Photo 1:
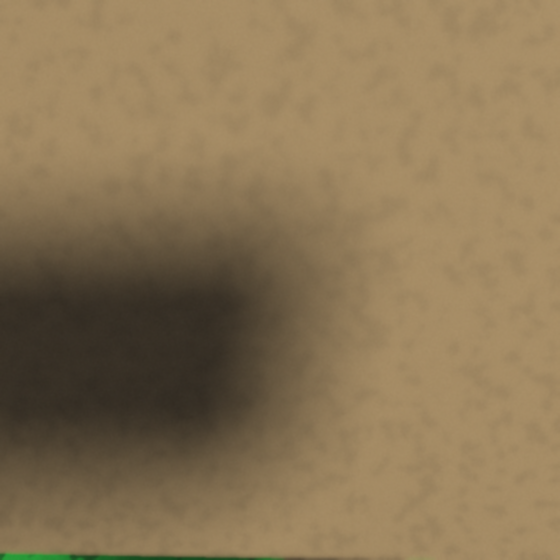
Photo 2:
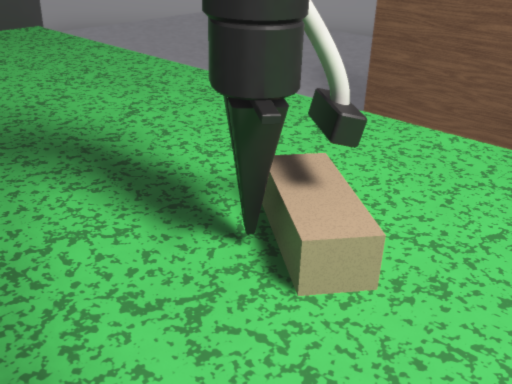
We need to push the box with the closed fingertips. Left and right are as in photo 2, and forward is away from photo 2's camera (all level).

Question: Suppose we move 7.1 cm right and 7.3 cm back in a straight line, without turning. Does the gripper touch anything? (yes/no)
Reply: yes
